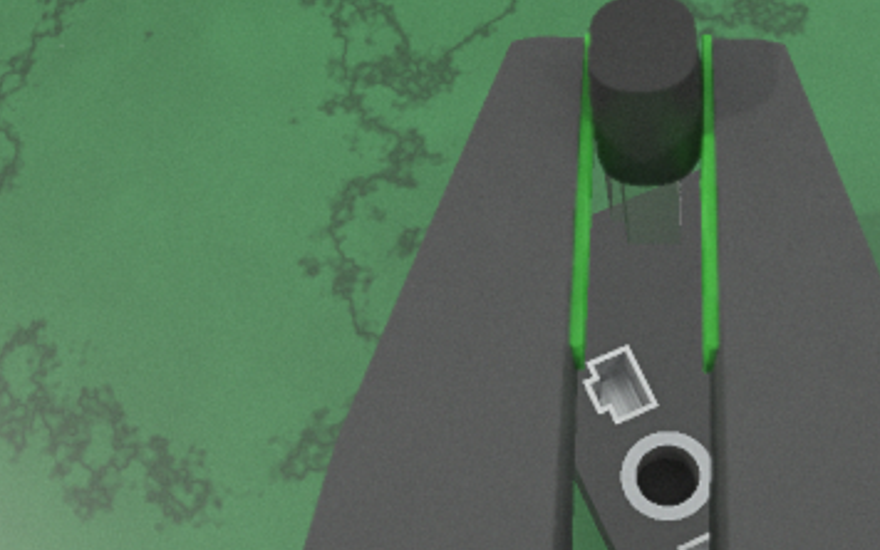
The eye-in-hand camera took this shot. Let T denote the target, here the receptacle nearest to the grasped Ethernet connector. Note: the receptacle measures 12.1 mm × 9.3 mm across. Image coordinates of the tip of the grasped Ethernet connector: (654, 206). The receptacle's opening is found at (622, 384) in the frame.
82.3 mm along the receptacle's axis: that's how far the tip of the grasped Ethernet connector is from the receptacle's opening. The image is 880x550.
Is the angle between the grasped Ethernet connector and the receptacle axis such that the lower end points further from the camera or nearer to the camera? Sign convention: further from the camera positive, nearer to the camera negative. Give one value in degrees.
-7.0
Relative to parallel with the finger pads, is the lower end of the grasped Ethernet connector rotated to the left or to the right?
right
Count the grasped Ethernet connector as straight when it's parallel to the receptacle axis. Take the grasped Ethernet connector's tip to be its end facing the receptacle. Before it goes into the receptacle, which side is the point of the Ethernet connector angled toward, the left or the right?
It's angled toward the right.
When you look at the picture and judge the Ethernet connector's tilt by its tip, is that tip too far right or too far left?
The tip is too far right.
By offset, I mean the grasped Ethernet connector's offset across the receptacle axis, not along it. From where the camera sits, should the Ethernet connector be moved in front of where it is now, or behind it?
in front
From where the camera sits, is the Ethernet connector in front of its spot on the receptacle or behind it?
behind
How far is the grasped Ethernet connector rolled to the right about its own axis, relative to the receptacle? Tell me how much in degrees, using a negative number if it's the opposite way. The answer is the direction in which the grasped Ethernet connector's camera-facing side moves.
-26.3
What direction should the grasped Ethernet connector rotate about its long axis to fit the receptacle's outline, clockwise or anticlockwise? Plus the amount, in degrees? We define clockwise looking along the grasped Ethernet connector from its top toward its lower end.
26.3 deg anticlockwise
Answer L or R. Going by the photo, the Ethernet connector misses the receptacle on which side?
R
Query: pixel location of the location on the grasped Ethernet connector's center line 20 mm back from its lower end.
(647, 112)
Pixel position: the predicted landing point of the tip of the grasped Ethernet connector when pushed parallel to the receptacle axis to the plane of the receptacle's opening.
(645, 379)
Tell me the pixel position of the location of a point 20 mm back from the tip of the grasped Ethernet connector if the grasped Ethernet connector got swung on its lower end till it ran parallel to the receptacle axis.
(658, 130)
